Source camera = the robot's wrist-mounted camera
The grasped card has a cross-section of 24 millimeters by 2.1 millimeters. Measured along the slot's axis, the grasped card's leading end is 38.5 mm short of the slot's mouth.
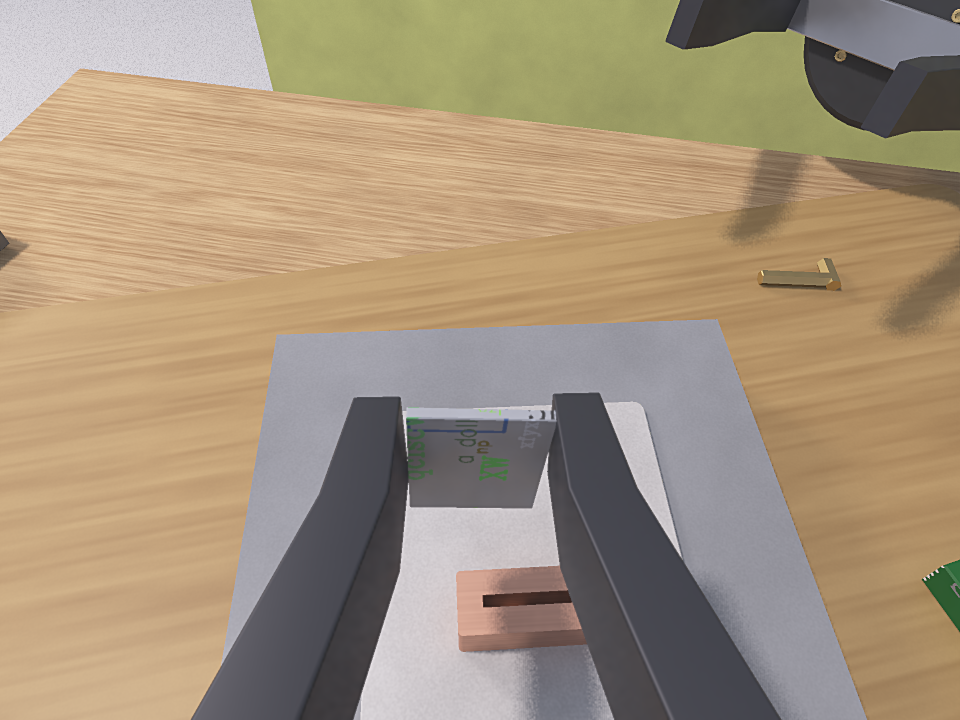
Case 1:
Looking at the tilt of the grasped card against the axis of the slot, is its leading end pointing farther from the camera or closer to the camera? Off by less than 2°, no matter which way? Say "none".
none

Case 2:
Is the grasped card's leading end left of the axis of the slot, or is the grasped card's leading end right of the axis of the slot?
left

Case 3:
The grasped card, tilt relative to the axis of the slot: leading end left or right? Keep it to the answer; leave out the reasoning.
left

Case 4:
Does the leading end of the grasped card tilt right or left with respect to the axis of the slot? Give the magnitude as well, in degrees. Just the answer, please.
left, 3°

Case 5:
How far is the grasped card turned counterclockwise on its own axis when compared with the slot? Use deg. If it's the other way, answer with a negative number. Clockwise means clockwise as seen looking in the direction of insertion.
-2

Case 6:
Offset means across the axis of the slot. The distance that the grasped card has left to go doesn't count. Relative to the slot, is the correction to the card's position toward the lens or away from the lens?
Toward the lens

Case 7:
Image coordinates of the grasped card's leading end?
(471, 503)

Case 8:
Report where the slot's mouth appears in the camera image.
(534, 598)

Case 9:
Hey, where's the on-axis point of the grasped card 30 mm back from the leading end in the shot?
(481, 420)

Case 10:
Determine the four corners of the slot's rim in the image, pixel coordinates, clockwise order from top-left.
(482, 594), (585, 589), (587, 601), (483, 607)

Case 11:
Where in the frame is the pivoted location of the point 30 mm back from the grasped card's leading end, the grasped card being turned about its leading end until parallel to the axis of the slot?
(472, 421)

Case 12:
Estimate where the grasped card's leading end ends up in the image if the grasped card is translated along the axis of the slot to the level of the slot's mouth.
(470, 573)

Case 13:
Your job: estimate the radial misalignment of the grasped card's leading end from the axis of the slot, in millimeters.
16.5 mm
